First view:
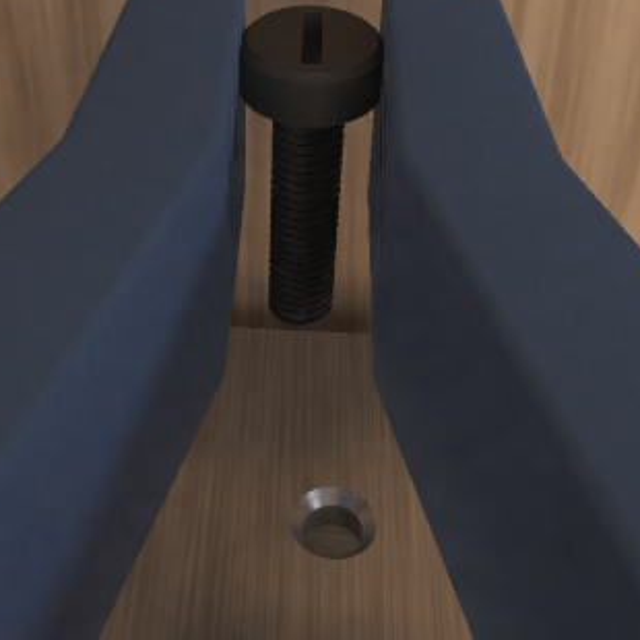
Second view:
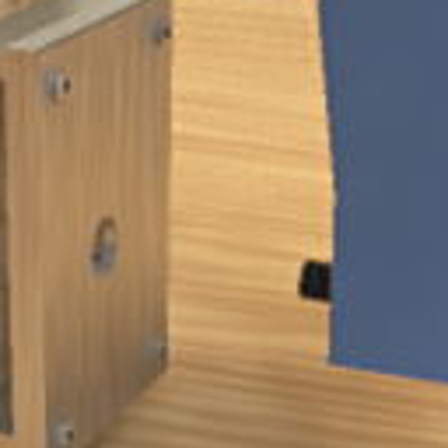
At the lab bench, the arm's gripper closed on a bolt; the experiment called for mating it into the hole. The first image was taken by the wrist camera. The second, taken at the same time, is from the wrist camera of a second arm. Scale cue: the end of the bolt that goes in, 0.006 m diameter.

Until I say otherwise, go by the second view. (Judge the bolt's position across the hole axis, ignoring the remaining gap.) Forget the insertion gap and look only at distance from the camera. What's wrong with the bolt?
Too far from the camera.

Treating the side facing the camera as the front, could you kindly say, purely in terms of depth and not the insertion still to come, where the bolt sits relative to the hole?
Behind it

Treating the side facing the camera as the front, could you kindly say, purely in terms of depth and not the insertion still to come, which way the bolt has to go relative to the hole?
Toward the front
